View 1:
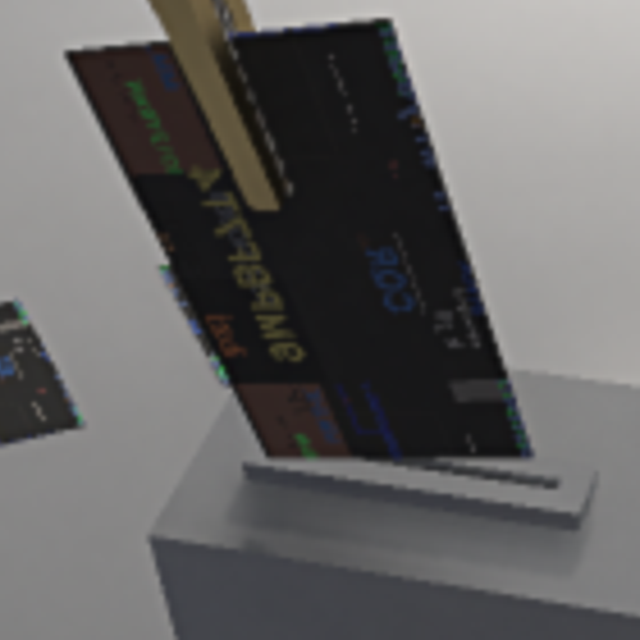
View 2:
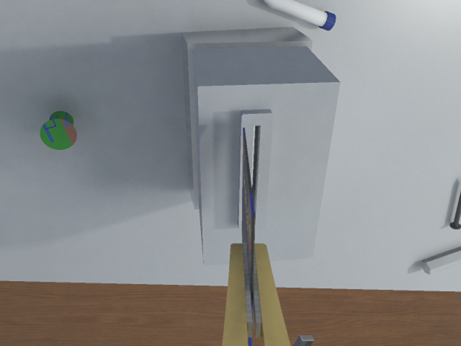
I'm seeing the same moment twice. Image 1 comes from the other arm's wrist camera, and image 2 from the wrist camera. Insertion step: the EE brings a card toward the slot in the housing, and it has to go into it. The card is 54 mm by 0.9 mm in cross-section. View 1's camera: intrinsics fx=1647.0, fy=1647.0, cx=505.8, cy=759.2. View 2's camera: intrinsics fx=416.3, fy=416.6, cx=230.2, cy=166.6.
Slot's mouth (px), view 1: [417, 463]
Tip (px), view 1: [397, 458]
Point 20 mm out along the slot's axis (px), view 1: [409, 378]
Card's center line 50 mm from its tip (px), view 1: [305, 238]
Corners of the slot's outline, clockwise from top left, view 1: [287, 440], [554, 480], [552, 486], [284, 446]
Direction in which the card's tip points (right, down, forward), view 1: [0.25, 0.57, 0.78]
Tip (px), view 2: [243, 182]
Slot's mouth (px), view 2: [254, 176]
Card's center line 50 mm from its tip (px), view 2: [247, 236]
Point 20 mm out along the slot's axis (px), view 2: [261, 201]
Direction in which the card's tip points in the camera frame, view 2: [0.00, -0.36, 0.93]
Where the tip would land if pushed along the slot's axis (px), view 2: [241, 175]
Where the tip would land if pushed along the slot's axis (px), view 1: [400, 484]
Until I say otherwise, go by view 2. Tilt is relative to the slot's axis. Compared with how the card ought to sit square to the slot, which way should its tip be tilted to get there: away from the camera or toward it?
Toward it
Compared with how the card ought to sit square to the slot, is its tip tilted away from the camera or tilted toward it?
Away from the camera
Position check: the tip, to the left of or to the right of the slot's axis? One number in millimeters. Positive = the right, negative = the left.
-6
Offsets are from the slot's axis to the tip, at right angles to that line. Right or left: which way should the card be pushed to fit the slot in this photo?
It should be pushed to the right.
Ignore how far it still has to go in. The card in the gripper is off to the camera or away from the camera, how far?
To the camera, 3 mm.
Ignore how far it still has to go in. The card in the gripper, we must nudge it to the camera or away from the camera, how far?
Away from the camera, 3 mm.
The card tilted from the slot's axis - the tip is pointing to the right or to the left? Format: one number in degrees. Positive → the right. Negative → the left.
3.5
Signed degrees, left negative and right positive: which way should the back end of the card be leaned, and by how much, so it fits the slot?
+3.5°
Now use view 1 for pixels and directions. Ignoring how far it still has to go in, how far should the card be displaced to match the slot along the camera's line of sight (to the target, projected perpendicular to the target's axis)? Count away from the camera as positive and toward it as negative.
+6 mm
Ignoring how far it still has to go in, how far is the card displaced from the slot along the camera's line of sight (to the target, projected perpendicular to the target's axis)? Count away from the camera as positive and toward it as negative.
-6 mm
